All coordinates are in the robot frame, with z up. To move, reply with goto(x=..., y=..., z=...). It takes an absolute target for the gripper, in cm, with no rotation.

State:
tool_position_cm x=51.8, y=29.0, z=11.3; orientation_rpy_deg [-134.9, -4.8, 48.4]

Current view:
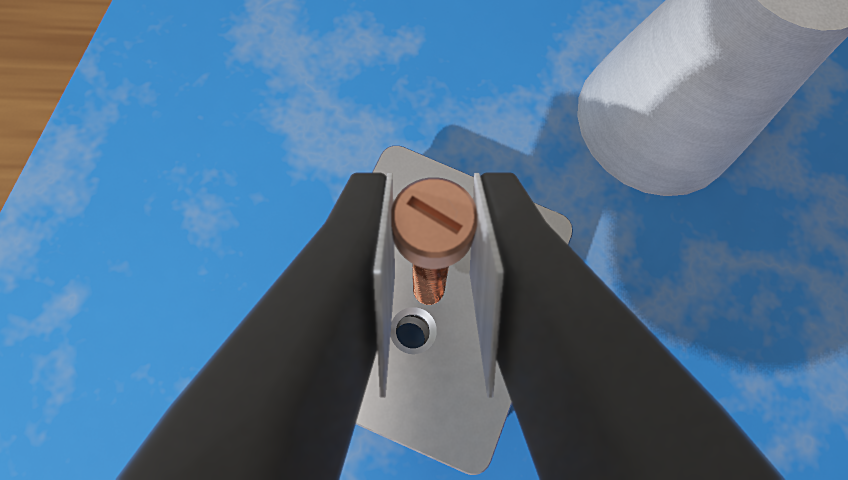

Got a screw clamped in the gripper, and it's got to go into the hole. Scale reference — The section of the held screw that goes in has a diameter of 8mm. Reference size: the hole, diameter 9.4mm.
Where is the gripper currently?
x=51.8, y=29.0, z=11.3
